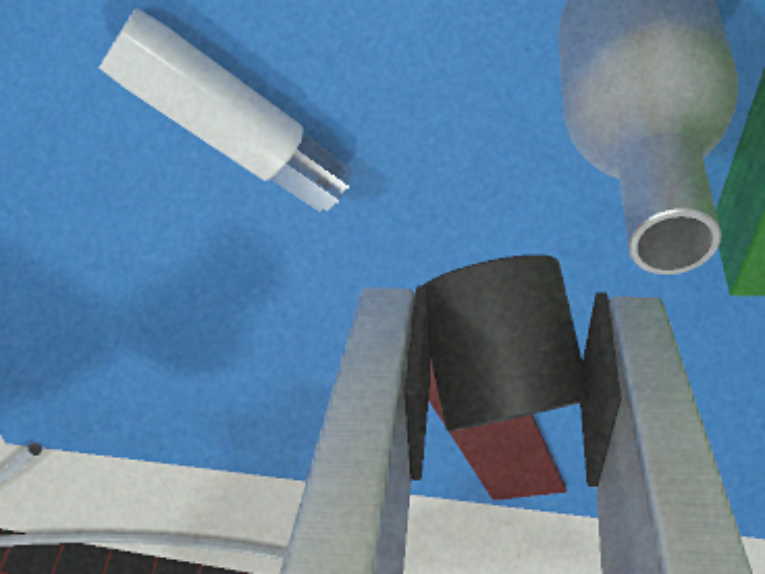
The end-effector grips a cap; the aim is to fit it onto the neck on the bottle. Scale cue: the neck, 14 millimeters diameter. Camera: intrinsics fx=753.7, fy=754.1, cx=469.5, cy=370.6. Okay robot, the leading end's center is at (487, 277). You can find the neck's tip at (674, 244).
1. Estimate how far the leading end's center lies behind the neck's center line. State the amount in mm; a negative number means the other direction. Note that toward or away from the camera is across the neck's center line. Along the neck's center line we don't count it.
-14

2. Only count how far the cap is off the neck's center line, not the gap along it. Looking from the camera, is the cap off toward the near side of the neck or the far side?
Near side

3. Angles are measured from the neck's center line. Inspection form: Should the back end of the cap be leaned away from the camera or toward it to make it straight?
The back end should be leaned 33° toward the camera.

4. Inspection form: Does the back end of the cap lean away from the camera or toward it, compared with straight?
The back end leans 33° away from the camera.

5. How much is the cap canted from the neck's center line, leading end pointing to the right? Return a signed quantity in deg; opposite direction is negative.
-8

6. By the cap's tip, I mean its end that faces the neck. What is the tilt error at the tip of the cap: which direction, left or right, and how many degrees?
Left, 8°
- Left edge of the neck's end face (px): (628, 249)
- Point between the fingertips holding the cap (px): (507, 336)
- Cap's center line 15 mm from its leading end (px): (512, 387)
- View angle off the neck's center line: 46°
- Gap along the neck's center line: 17 mm
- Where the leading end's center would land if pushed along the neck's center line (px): (489, 193)
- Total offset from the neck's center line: 30 mm
